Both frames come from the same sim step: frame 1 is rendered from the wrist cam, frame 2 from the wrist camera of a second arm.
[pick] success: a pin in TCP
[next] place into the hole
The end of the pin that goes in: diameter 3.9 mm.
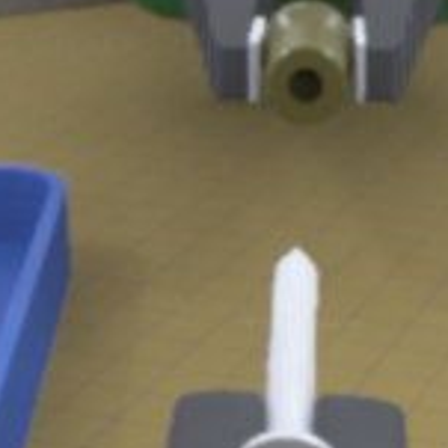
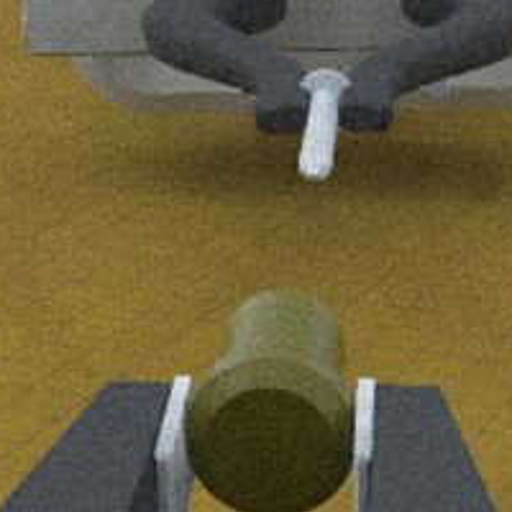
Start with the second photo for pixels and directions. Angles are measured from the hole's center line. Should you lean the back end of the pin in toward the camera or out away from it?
toward
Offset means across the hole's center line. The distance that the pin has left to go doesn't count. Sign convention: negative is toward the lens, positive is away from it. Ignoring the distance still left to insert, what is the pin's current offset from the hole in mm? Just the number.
1.2
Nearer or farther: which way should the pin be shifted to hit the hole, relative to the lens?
Nearer
